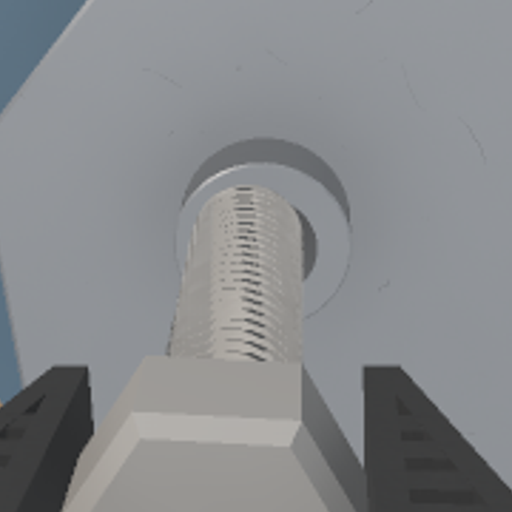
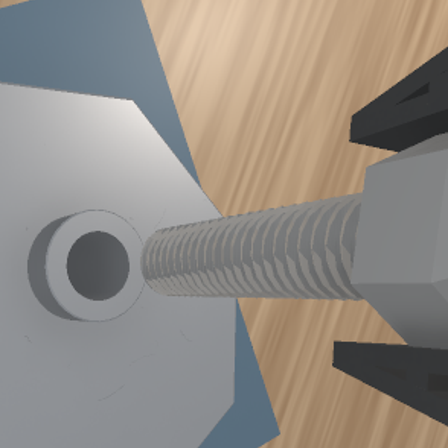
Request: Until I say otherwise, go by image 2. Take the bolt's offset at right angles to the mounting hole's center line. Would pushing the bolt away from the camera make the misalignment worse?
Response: Yes
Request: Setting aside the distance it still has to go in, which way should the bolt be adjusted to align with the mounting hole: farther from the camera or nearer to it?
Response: Nearer
